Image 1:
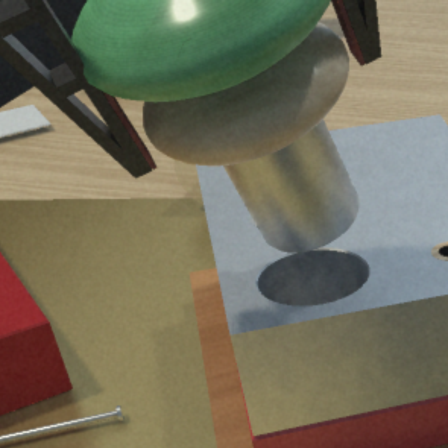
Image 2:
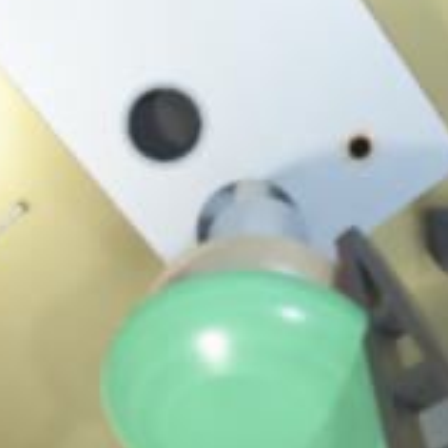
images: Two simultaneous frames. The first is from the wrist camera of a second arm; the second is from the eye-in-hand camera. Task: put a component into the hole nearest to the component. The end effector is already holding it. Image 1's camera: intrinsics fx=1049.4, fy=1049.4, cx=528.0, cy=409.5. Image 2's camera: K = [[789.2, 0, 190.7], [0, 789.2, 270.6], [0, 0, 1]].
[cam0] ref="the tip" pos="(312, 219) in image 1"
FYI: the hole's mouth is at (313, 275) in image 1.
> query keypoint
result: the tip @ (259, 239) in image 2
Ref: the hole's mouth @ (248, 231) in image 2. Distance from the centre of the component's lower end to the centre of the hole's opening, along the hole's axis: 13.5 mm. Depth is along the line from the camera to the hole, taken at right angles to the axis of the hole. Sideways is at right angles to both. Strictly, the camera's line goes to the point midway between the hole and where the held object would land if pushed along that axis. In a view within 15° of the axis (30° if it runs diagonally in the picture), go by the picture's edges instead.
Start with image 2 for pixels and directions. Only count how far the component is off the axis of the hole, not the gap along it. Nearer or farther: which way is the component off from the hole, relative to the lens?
Nearer

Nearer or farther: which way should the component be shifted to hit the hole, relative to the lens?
Farther

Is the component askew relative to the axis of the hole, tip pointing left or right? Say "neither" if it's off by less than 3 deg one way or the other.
right

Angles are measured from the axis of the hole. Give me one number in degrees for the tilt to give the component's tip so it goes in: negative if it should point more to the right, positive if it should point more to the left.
+13°

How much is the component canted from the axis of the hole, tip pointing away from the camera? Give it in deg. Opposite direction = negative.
-11

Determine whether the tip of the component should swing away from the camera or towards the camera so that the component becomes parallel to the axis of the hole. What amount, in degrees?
away, 11 deg
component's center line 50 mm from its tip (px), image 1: (209, 15)
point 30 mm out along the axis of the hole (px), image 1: (292, 152)
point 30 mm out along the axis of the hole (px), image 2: (264, 270)
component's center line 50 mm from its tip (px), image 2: (249, 389)
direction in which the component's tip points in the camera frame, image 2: [0.11, -0.55, 0.83]
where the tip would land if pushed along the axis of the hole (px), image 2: (253, 223)
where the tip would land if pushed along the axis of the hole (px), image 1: (320, 272)

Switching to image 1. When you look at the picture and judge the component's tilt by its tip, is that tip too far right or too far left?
The tip is too far right.

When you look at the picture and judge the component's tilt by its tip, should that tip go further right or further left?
The tip should go further left.
